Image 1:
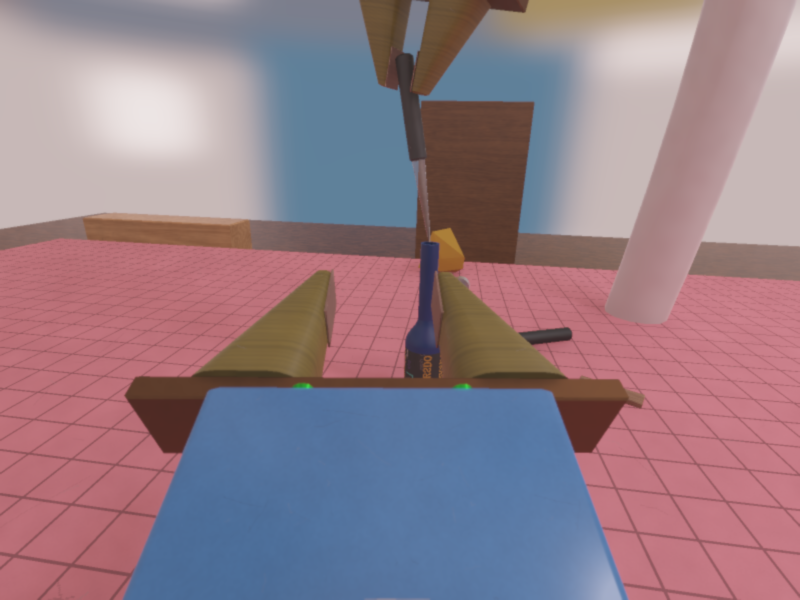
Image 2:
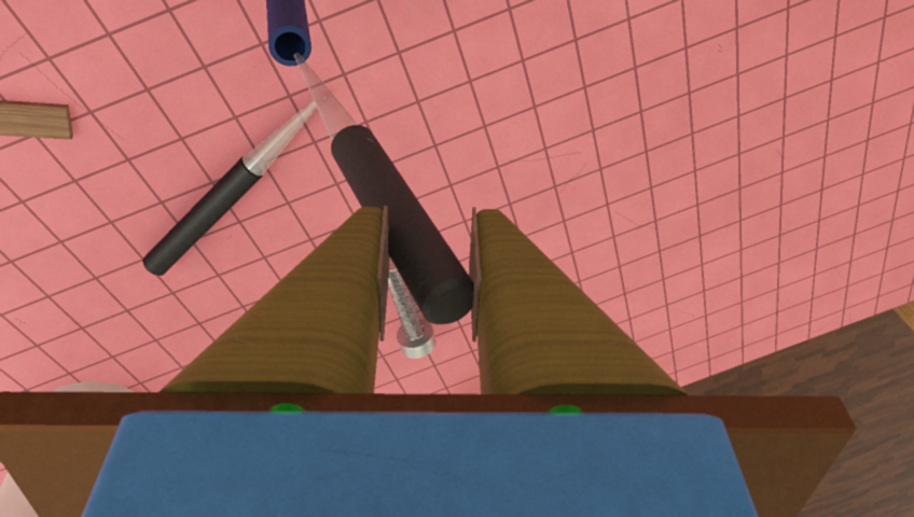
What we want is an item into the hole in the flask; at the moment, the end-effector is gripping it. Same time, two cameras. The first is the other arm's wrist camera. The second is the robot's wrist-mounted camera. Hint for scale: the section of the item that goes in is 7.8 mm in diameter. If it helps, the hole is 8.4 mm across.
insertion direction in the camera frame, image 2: [-0.22, -0.64, 0.73]
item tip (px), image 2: (297, 55)
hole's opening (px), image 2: (290, 46)
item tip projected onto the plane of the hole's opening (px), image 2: (297, 54)
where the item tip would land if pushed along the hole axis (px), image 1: (429, 242)
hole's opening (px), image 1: (430, 243)
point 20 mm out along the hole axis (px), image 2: (293, 79)
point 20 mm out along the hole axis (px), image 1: (432, 210)
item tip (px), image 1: (429, 241)
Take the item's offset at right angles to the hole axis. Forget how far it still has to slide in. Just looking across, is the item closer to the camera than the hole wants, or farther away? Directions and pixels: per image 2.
farther away
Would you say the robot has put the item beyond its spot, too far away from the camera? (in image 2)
Yes
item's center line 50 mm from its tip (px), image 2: (352, 145)
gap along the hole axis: 0.3 mm
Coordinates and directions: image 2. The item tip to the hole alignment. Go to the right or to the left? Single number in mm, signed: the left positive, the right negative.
+1.6
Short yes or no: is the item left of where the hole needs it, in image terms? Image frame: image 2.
No
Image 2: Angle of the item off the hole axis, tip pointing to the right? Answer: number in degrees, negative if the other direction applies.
-11.6
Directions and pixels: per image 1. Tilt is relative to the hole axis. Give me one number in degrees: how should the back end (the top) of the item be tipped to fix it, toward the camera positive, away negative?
+4.5°
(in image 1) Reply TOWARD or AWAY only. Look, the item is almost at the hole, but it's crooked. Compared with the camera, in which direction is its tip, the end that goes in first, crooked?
TOWARD
